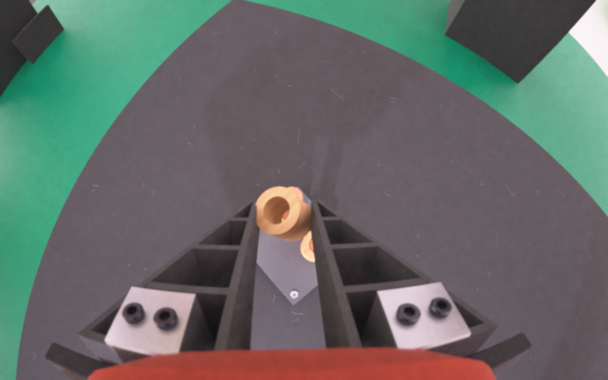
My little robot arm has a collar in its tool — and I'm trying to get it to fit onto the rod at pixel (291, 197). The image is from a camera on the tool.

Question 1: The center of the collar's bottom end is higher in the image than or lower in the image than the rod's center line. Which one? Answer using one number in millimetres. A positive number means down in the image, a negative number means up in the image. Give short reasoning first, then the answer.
Bottom at (293, 220), rod at (291, 197)
Gap along the axis ≈ 3.5 mm
Pushed straight on, it lands at (292, 221)
Its miss has a component of 24.6 px down in the image
Scale that way ≈ 2.01 px/mm
Offset = 24.6 / 2.01 = 12.2 mm
So: +12.2
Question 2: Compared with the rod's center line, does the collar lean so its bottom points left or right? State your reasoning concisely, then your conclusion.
Bottom at (293, 220)
20 mm back along its center line: (276, 210)
If it were straight, that would be at (294, 210)
The difference has a component of 17.8 px left
At about 2.55 px/mm, that's 17.8 / 2.55 = 7.0 mm
Its rear end leans asin(7.0 / 20) = 20° that way, so its bottom points right
So: Right
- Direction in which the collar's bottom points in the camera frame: [0.28, 0.31, 0.91]
